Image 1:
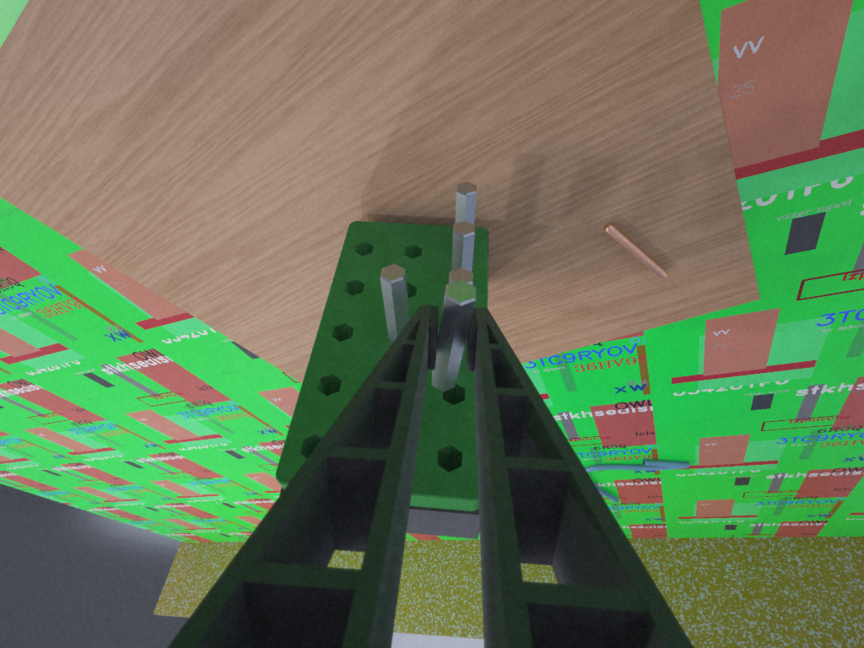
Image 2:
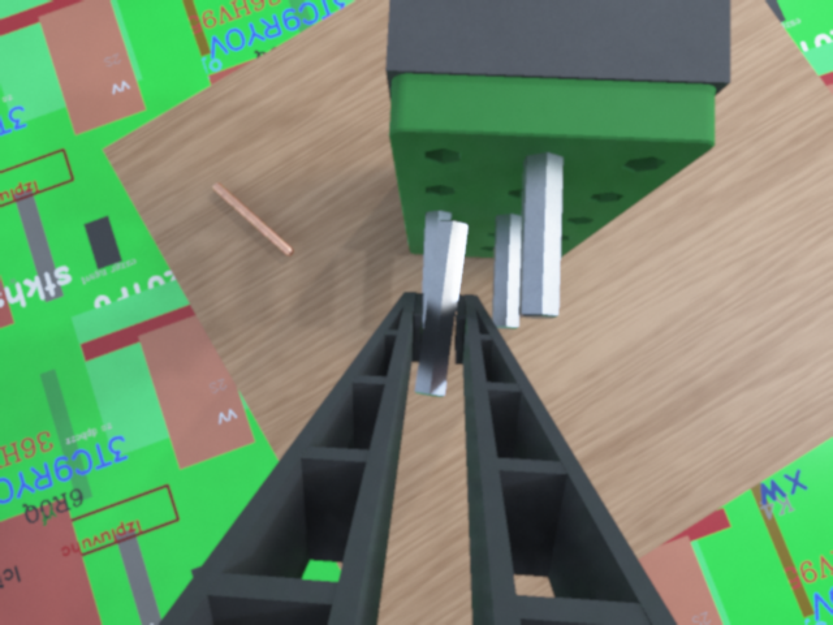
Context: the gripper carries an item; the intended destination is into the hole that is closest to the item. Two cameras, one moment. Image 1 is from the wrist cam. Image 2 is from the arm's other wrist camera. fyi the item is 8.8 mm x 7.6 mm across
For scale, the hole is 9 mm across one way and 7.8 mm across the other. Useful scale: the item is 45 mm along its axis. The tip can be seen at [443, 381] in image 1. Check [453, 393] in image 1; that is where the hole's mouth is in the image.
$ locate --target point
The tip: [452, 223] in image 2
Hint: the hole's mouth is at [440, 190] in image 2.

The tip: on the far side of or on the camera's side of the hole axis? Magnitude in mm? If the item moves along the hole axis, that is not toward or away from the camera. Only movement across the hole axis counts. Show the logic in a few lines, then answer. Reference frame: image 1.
Image 1: tip at [443, 381], hole at [453, 393]
Image 2: tip at [452, 223], hole at [440, 190]
Let g be the gap along the axis, d the offset away from image 1's camera, and s the offset to the right in image 1
s ≈ -3.7 mm
In image 1 it looks 3.8 mm out along the axis: 0.48 g + 0.87 d + 0.02 s = 3.8
In image 2 it looks 8.3 mm out along the axis: 0.95 g + 0.32 d + 0.01 s = 8.3
Solving: g = 8.9 mm, d = -0.5 mm
So: Camera's side, 0.5 mm

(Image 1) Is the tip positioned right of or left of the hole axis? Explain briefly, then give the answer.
Tip at [443, 381], hole at [453, 393]
Gap along the axis ≈ 8.9 mm
Pushed straight in, it lands at [442, 394]
Its miss has a component of 10.9 px left
Scale that way ≈ 2.91 px/mm
Offset = 10.9 / 2.91 = 3.7 mm
So: Left

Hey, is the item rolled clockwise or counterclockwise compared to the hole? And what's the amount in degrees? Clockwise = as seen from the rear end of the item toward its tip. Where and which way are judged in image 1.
Counterclockwise, 1°

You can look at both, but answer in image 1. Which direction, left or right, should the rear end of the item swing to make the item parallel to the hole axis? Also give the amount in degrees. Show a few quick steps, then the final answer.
Tip at [443, 381]
30 mm back along its center line: [454, 326]
If it were straight, that would be at [444, 325]
The difference has a component of 9.7 px right
At about 3.62 px/mm, that's 9.7 / 3.62 = 2.7 mm
Its rear end leans asin(2.7 / 30) = 5° that way, so its tip points left
So: Left, 5°

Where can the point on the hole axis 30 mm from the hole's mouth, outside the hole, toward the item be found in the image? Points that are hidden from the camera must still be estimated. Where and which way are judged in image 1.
[456, 343]

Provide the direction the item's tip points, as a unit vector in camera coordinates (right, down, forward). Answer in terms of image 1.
[-0.08, 0.60, 0.79]

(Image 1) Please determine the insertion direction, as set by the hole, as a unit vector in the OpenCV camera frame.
[0.01, 0.61, 0.79]

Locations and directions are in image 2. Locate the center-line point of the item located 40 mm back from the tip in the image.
[431, 376]

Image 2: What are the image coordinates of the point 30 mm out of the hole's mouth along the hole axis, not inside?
[434, 303]

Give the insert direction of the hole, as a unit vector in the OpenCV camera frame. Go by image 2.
[0.05, -1.00, 0.08]

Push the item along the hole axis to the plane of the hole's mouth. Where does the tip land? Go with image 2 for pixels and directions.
[454, 190]
